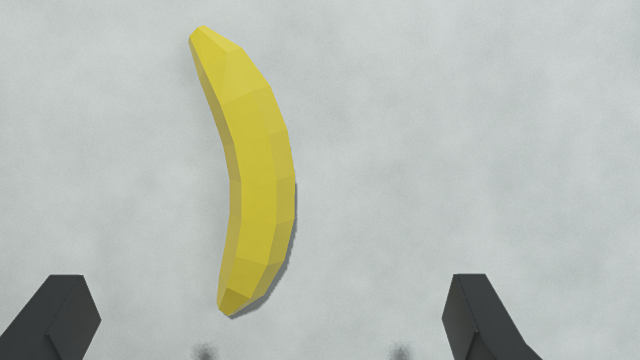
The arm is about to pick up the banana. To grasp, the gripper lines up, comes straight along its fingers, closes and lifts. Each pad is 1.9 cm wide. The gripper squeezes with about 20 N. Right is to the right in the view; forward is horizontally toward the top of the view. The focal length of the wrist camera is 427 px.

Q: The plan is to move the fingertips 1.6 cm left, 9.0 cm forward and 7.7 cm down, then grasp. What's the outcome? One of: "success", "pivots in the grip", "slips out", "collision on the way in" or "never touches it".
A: never touches it
